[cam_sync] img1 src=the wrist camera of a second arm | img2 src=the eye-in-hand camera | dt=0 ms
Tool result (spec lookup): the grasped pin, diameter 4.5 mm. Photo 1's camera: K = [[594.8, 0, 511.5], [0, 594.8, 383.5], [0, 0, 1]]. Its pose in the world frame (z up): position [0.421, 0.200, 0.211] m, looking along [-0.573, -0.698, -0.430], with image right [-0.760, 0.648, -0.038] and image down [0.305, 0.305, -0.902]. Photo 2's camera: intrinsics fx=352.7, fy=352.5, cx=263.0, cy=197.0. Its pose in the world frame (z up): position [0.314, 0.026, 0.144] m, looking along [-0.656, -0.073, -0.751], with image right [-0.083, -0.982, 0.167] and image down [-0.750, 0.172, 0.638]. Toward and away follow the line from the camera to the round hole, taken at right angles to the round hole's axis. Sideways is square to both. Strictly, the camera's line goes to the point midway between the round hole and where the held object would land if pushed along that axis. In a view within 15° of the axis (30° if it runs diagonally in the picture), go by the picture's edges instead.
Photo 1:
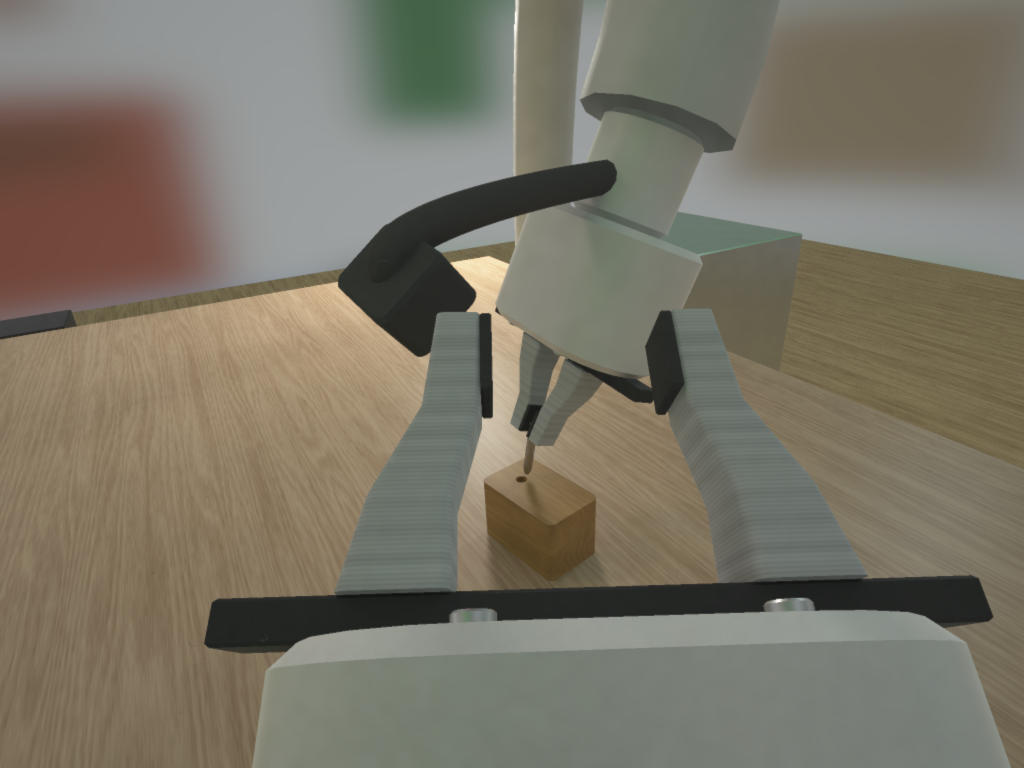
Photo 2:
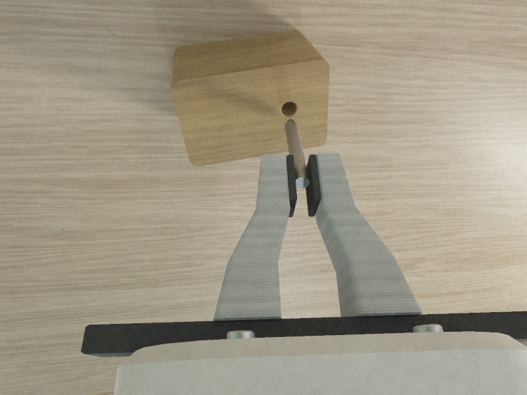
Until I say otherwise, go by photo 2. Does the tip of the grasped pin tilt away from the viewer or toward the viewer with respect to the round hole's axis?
toward

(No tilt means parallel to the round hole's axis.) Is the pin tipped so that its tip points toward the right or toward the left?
Its tip points toward the right.

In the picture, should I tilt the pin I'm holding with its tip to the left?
Yes
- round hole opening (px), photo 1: (521,479)
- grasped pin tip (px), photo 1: (526,472)
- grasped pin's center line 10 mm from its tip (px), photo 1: (529,457)
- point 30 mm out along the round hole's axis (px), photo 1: (519,428)
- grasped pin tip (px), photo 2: (290,122)
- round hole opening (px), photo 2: (289,109)
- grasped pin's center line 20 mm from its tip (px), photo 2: (297,158)
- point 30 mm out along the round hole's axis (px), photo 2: (312,156)
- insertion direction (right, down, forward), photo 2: [-0.17, -0.64, 0.75]
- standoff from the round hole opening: 2 mm
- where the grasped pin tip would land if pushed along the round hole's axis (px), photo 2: (288,118)
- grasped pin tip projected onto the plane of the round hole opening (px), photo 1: (527,476)
